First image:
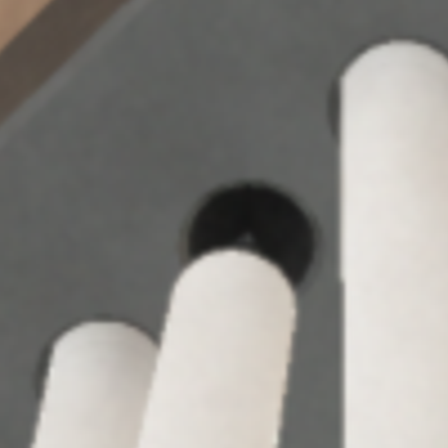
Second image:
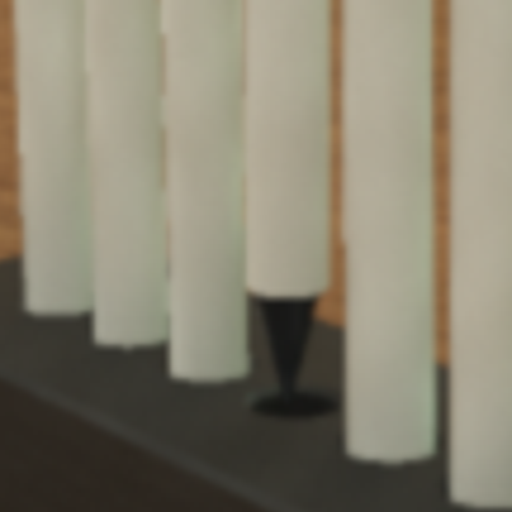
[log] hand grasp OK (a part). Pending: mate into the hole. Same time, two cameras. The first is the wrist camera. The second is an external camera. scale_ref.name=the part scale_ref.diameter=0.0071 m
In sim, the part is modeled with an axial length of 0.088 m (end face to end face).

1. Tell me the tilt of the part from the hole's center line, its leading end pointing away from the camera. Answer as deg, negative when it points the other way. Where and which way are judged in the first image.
-1
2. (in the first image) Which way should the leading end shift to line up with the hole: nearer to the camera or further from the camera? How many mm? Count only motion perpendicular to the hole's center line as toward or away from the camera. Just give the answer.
1 mm further
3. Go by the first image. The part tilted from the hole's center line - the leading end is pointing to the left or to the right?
Right
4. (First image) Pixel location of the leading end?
x=246, y=240
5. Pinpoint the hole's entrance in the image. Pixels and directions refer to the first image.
x=251, y=248
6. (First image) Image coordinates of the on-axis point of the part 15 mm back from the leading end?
x=227, y=339
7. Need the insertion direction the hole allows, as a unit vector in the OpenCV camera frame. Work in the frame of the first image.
[-0.03, -0.43, 0.90]
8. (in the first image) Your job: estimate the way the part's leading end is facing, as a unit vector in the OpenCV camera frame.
[0.02, -0.45, 0.90]
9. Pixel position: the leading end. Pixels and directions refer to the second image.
x=287, y=400
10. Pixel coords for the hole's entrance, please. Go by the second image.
x=294, y=401
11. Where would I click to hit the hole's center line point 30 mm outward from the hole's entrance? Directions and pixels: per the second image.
x=290, y=59
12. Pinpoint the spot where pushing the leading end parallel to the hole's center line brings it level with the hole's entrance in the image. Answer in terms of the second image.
x=287, y=401
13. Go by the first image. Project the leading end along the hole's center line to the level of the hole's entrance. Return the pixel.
x=246, y=239
